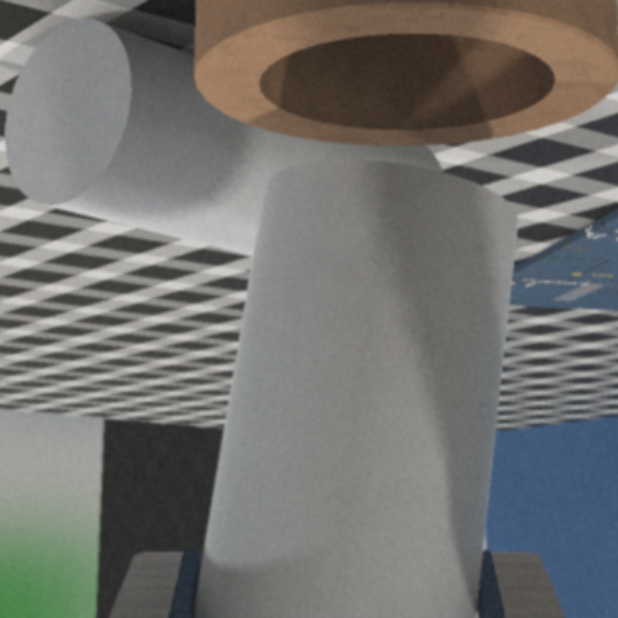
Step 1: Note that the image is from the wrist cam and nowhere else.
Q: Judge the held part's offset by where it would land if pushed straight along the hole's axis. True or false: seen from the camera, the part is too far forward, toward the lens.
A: False

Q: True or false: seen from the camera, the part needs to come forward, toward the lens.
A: True

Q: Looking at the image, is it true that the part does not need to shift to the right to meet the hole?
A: No

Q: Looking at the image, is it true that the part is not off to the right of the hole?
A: Yes

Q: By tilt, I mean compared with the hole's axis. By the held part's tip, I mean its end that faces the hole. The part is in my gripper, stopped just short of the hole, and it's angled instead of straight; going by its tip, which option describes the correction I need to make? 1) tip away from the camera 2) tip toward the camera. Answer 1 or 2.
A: 2

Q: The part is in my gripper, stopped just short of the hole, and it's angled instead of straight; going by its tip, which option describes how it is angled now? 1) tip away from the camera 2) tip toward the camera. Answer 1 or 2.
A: 1

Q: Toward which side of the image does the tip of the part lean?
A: Right
